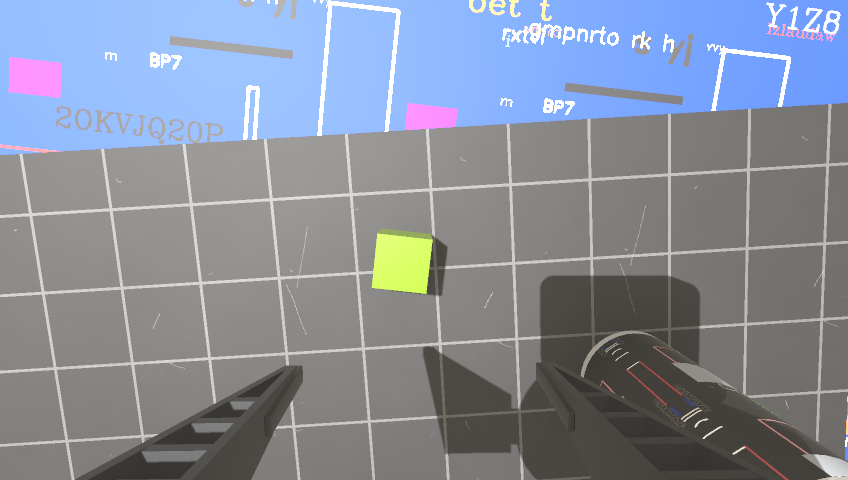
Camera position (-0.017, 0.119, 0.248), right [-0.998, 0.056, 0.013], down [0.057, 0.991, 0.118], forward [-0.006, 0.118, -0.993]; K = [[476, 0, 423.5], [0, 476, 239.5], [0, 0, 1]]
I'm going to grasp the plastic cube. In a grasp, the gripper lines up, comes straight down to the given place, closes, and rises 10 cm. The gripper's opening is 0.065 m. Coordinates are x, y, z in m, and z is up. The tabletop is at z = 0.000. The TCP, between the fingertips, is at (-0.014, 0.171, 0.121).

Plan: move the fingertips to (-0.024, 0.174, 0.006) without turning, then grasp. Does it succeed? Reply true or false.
false

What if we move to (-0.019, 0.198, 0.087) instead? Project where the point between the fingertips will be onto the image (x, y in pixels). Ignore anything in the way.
(435, 406)

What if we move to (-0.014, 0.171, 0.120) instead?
(419, 370)
